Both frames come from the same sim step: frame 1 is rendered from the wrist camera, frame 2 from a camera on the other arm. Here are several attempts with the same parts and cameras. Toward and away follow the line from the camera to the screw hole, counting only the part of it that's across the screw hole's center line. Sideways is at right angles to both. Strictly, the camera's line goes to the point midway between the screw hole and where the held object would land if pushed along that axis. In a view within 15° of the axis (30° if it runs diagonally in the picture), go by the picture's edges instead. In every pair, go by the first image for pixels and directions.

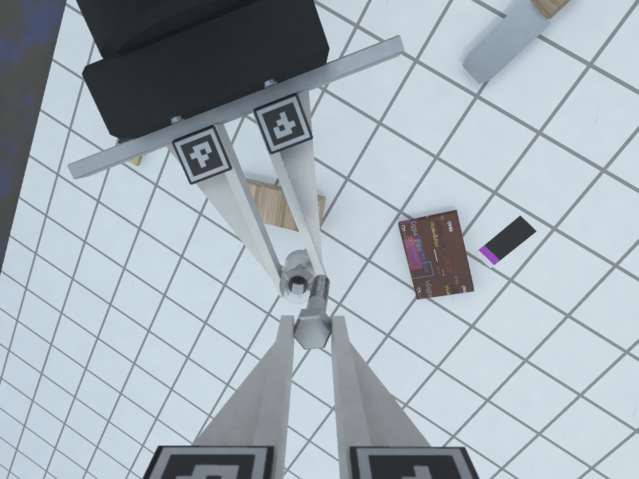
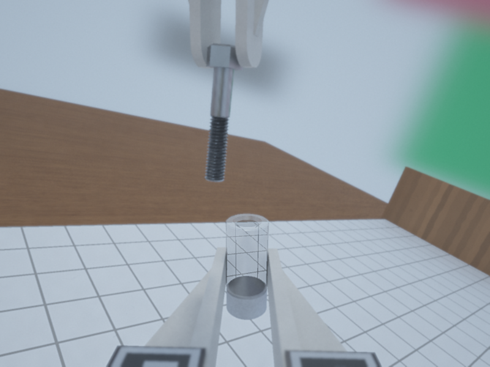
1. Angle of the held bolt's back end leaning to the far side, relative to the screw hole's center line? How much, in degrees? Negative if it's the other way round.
4
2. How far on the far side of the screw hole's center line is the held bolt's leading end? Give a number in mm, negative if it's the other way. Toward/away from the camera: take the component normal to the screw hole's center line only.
-6

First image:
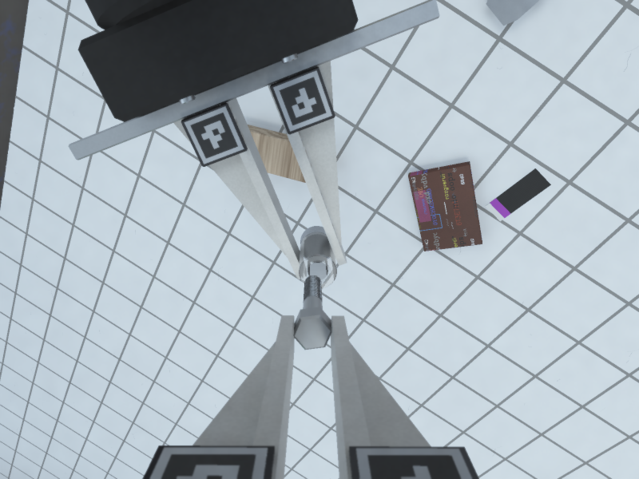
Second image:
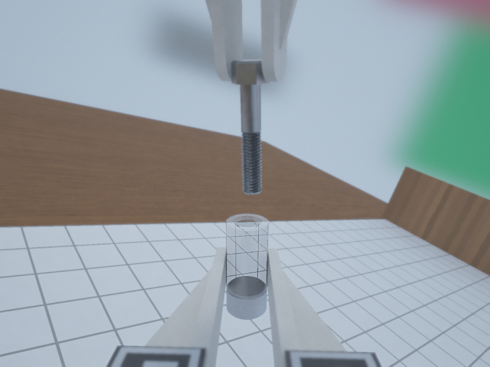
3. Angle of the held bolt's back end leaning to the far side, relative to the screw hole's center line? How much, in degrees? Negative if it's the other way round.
-6
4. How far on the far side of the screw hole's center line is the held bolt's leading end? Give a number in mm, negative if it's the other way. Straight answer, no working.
-1

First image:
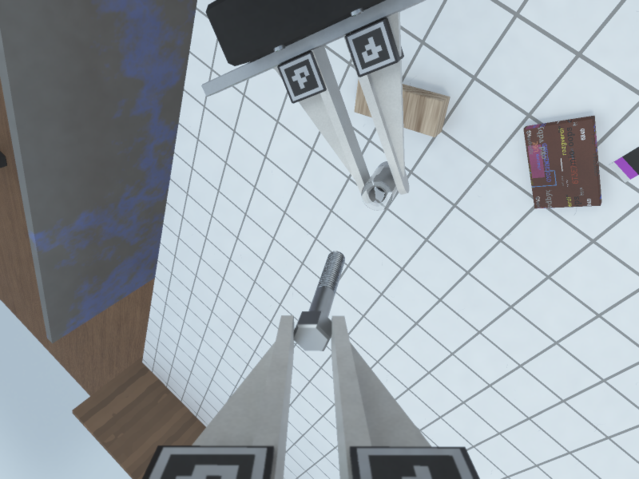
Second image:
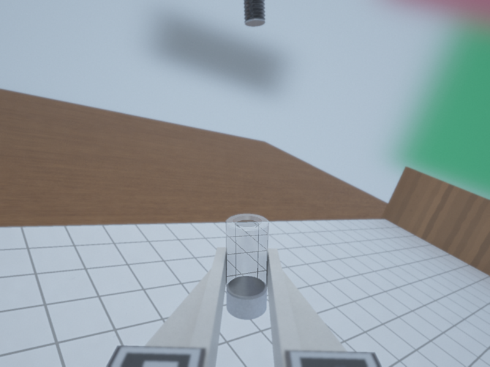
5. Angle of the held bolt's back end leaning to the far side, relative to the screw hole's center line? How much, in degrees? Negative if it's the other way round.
3
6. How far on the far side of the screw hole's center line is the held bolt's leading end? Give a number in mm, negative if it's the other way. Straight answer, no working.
2

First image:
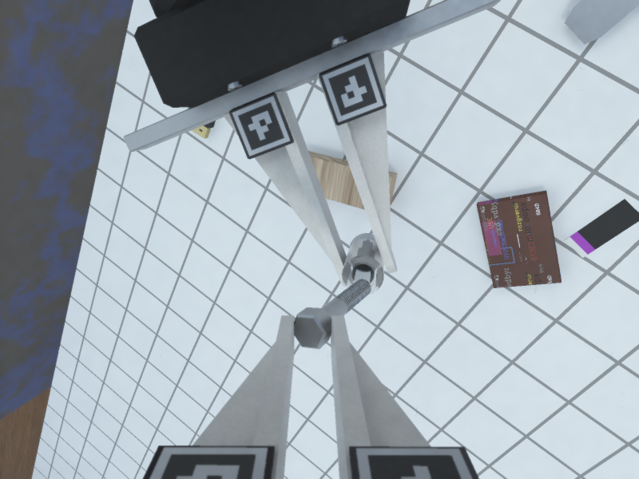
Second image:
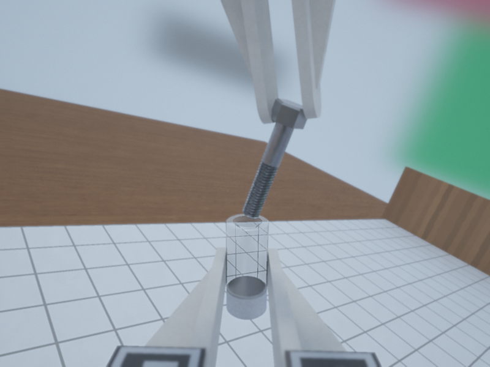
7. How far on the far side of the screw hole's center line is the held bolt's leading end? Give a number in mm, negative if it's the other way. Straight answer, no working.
4
